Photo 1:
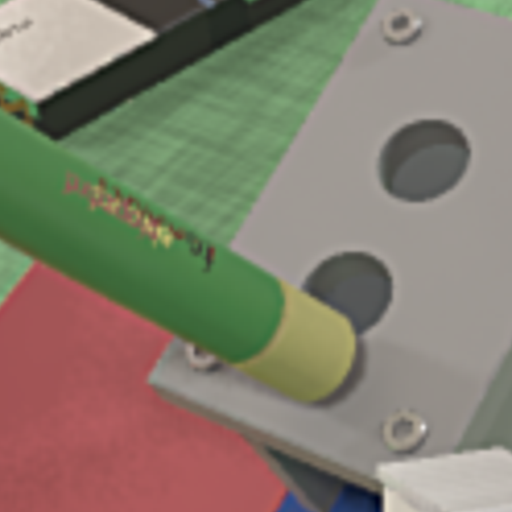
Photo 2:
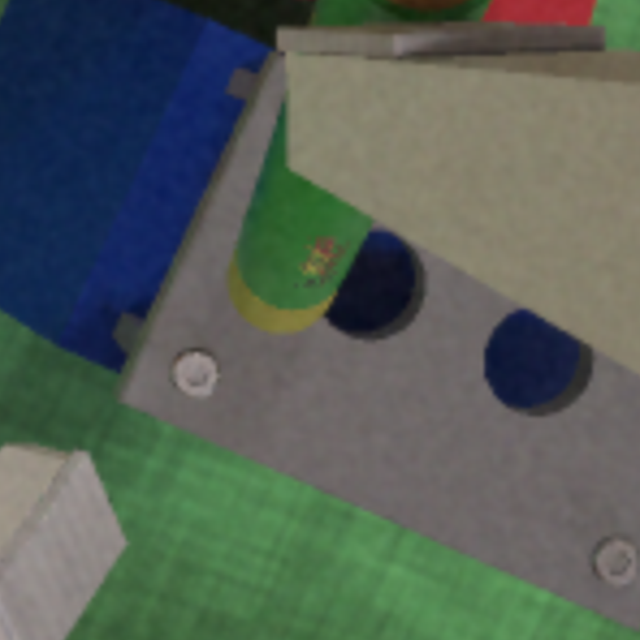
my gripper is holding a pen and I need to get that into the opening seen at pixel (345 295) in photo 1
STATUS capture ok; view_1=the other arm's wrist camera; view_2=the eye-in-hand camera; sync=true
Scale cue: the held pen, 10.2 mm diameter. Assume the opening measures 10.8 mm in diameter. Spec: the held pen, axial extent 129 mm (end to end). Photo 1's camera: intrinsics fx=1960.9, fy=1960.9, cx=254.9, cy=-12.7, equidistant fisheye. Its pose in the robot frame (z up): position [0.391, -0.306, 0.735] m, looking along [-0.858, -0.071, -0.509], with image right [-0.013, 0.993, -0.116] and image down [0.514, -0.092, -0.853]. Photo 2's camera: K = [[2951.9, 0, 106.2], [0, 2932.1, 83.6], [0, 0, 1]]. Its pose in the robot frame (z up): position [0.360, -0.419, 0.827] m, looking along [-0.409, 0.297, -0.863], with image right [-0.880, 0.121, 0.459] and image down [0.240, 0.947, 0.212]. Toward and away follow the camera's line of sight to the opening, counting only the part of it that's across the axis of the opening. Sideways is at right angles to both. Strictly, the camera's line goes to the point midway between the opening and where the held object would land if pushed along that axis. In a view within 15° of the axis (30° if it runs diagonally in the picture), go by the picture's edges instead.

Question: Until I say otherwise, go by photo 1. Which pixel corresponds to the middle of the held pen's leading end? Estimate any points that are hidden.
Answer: (321, 359)
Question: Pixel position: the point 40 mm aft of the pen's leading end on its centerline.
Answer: (58, 209)
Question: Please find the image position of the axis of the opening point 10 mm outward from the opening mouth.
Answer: (315, 250)
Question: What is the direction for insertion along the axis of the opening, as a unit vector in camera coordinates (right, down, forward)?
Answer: [0.35, 0.59, 0.73]
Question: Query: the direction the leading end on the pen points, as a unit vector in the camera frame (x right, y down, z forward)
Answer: [0.62, 0.47, 0.63]
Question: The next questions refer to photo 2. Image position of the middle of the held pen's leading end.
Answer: (280, 282)
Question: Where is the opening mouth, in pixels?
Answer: (370, 284)
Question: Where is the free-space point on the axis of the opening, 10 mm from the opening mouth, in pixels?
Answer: (391, 297)
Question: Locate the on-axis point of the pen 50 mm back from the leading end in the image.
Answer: (332, 159)
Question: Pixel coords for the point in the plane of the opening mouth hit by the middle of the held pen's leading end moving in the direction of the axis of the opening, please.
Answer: (274, 278)
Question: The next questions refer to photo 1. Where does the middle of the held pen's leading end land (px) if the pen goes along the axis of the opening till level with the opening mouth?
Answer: (330, 372)
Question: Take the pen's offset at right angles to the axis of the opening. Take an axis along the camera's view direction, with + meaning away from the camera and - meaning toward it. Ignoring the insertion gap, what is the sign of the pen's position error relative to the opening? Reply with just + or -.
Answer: -
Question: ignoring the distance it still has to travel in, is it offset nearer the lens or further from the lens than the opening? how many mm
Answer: nearer the lens, 7 mm
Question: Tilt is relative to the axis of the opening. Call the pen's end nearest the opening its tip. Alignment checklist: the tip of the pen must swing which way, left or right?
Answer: left
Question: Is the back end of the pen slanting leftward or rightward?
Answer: It slants leftward.
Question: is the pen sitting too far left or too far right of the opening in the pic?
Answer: too far left
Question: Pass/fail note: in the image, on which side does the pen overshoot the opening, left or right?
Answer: Left
